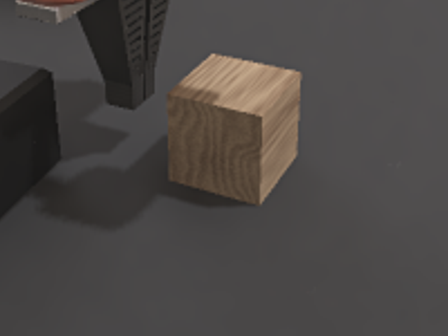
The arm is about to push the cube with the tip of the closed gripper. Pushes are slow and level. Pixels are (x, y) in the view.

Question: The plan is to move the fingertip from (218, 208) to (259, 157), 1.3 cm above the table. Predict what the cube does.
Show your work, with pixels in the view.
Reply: In the view, it goes mostly up.
The center of mass is at (235, 126). Projected to the push's height, it's at (234, 143).
The push's line passes right of the center of mass.
Pushing up, right of the center of mass, turns it counterclockwise.
Answer: It slides, and turns counterclockwise by about 25° (seen from above).
